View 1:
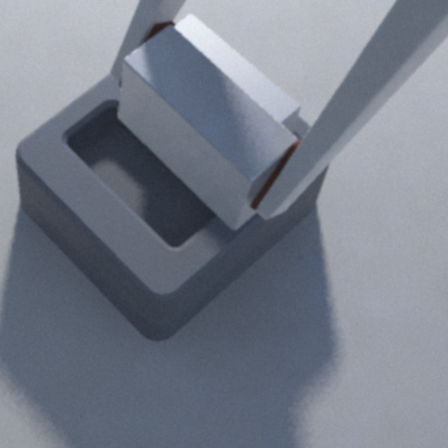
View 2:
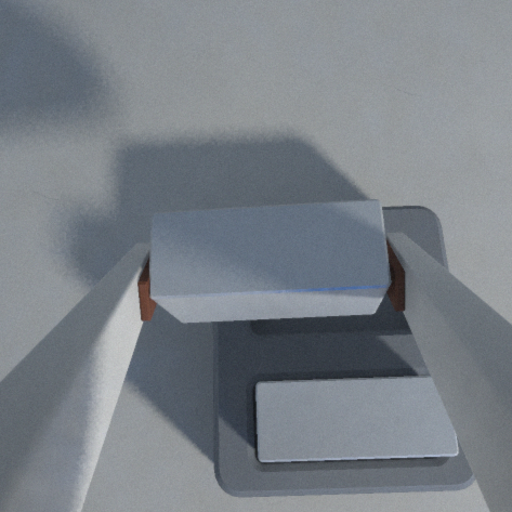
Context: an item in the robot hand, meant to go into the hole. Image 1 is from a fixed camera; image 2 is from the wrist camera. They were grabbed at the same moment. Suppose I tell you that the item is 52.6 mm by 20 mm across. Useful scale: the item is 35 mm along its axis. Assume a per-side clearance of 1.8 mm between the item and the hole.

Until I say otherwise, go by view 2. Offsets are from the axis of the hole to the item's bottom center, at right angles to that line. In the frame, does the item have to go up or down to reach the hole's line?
It has to go up in the frame.
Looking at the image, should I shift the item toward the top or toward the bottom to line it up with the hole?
Shift it toward the top of the image.
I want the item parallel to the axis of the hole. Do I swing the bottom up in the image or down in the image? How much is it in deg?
0 degrees
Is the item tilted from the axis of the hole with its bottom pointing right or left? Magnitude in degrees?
right, 3 degrees
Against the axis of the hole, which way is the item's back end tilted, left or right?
left
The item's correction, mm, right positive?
19.6 mm
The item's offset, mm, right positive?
-19.6 mm
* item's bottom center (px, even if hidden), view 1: [196, 154]
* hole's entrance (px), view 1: [142, 171]
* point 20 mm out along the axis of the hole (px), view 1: [144, 142]
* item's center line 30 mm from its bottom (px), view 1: [207, 107]
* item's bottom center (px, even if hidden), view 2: [275, 281]
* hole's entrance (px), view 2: [335, 293]
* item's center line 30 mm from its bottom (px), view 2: [267, 253]
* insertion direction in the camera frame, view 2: [0.04, 0.40, 0.92]
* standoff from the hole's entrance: 35.4 mm
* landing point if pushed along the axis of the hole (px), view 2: [275, 304]
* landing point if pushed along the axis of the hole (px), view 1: [188, 205]
